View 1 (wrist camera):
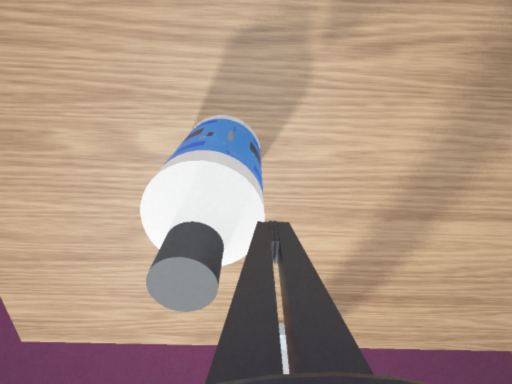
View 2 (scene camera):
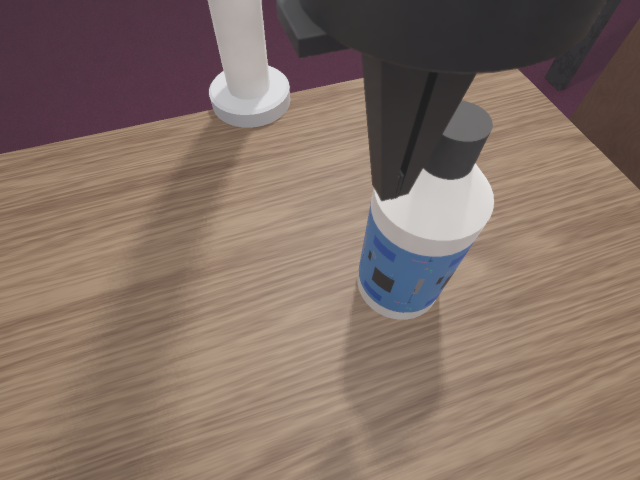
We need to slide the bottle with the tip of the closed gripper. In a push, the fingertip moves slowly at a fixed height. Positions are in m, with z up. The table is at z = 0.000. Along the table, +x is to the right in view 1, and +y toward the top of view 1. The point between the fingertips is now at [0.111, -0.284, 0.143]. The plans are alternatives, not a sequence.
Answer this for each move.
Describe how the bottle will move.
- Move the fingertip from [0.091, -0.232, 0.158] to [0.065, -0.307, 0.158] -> It starts to tip over.
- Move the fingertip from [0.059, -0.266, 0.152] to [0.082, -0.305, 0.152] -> It starts to tip over.
